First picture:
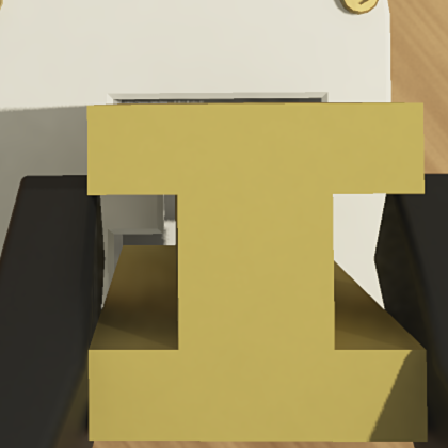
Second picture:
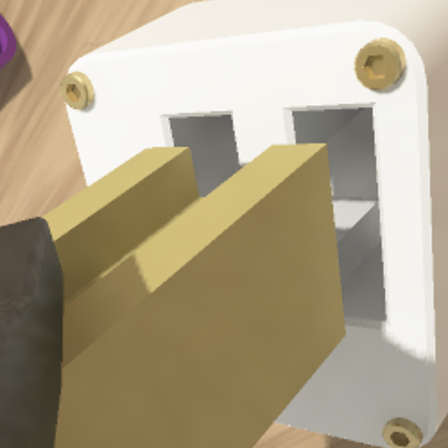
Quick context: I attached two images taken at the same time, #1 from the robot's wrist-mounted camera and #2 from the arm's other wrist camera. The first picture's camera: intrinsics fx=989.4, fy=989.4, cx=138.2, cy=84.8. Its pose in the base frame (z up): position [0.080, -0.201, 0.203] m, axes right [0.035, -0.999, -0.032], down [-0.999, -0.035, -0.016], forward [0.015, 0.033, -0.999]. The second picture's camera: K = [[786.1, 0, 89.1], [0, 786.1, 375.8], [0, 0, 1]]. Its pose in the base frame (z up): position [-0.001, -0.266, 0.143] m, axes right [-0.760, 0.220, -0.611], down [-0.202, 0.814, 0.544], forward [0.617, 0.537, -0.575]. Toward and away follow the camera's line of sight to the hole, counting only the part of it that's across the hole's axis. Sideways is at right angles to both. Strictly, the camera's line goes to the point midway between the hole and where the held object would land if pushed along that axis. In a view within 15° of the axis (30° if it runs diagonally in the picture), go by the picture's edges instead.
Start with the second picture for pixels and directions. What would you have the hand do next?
It's lined up and straight, so push it straight in.
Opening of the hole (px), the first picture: [218, 203]
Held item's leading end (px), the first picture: [219, 200]
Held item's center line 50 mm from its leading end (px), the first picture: [242, 244]
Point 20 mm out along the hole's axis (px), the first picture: [224, 216]
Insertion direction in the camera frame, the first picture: [0.03, 0.02, 1.00]
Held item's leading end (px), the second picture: [244, 239]
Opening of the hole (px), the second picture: [273, 220]
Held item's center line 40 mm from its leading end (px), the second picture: [96, 372]
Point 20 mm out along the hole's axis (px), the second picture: [210, 277]
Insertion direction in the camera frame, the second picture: [0.61, -0.54, 0.57]
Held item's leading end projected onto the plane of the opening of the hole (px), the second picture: [266, 220]
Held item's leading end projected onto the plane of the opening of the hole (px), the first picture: [217, 195]
